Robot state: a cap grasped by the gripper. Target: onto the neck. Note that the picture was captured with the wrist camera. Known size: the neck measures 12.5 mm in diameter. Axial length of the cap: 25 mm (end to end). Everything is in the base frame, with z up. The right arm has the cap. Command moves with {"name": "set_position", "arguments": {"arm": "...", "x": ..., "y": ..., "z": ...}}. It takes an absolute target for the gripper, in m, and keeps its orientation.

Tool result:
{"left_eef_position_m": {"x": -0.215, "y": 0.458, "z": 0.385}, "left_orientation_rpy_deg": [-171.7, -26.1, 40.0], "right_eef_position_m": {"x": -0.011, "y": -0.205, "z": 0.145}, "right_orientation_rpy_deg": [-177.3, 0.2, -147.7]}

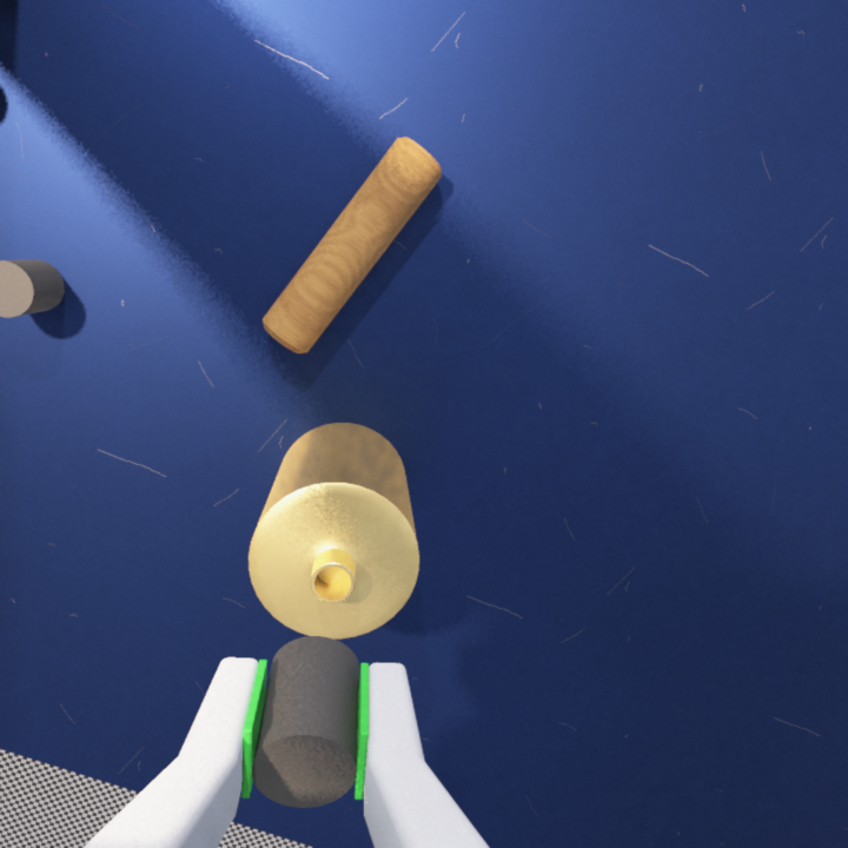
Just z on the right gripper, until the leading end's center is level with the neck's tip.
{"name": "set_position", "arguments": {"arm": "right", "x": -0.011, "y": -0.205, "z": 0.093}}

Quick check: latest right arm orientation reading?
[-177.3, 0.2, -147.7]
